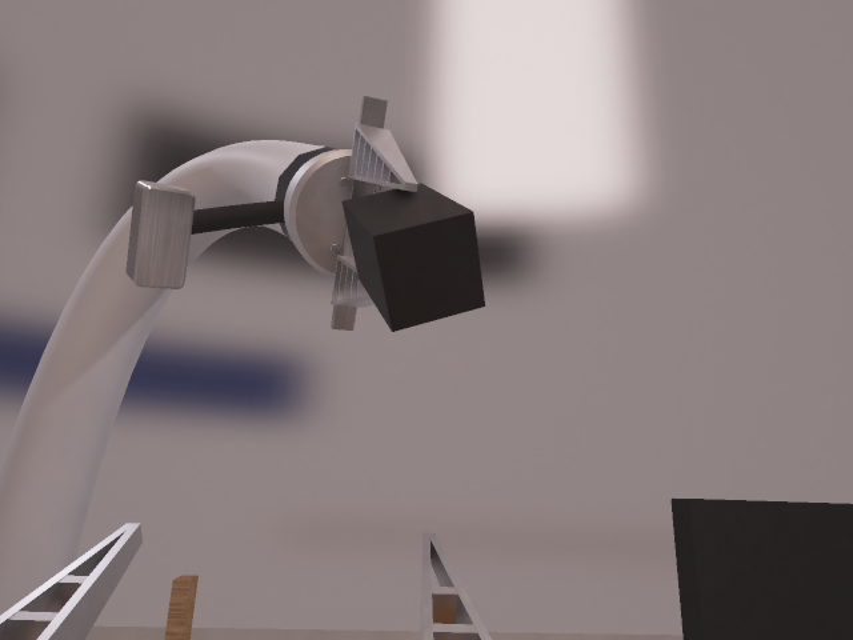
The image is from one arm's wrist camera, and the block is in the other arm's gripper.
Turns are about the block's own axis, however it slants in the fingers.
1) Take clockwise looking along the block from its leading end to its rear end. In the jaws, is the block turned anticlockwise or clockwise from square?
Anticlockwise
